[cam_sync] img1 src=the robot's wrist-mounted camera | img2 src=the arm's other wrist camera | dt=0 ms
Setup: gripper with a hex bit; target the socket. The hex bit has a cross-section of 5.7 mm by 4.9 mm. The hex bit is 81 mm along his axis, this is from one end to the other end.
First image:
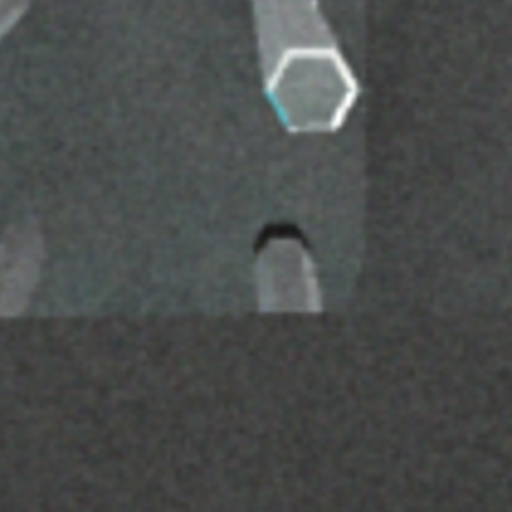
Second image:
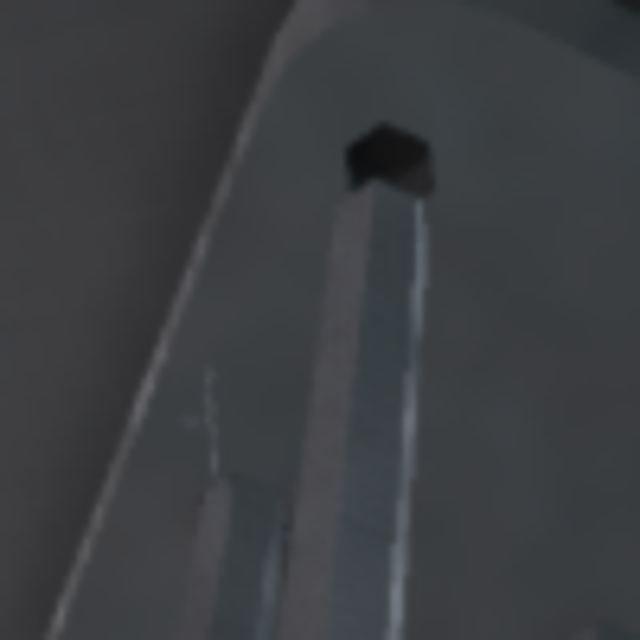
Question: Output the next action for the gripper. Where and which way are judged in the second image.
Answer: It's lined up and straight, so push it straight in.
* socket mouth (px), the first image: (281, 246)
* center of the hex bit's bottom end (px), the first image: (284, 263)
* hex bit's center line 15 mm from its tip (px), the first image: (288, 299)
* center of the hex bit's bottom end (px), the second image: (382, 223)
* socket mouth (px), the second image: (390, 170)
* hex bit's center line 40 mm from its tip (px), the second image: (348, 564)
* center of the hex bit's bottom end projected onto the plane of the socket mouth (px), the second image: (388, 171)
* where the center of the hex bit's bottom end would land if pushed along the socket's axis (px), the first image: (281, 245)
